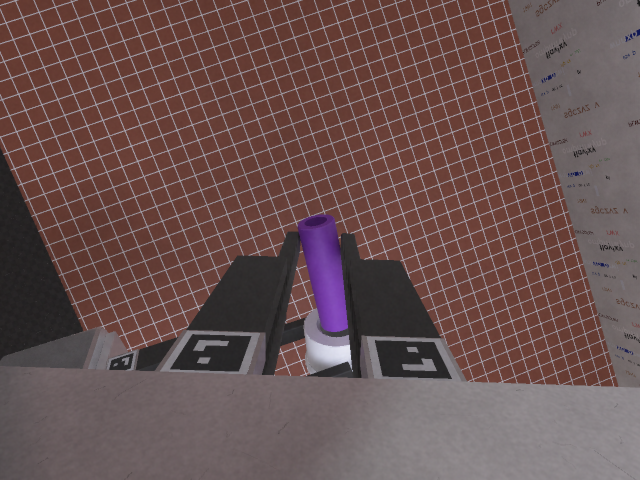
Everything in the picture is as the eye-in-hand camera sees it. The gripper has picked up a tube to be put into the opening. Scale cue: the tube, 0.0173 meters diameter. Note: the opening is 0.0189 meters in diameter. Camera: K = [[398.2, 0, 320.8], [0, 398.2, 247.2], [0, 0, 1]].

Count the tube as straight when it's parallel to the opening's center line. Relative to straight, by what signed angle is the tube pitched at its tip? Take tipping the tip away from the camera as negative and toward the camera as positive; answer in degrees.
+4°
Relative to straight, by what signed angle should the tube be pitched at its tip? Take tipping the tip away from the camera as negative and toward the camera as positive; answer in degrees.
-4°
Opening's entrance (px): x=337, y=322
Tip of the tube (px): x=337, y=321
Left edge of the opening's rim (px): x=319, y=324
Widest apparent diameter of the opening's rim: 37 px
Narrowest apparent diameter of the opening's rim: 24 px
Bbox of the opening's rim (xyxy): [319, 311, 355, 335]
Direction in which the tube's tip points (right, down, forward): [0.19, 0.89, 0.42]
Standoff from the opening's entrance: 1.3 mm
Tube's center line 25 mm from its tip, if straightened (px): x=334, y=280
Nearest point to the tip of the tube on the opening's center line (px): x=337, y=320
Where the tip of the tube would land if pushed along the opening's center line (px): x=337, y=323
